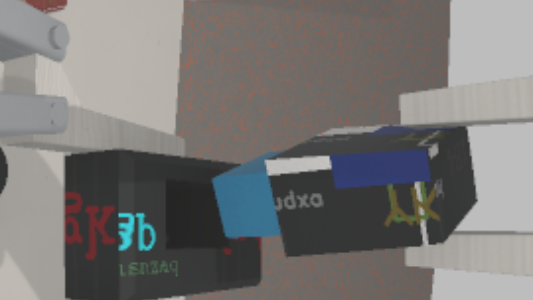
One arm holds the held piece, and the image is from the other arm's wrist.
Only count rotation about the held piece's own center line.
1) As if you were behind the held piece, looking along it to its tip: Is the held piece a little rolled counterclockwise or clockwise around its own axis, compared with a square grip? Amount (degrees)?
Counterclockwise, 15.4°

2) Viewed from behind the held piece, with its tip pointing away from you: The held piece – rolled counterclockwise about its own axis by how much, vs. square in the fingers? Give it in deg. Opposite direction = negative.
15.4

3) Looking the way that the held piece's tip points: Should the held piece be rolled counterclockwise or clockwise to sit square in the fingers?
Clockwise

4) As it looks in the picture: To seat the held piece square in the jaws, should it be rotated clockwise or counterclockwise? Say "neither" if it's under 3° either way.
Clockwise
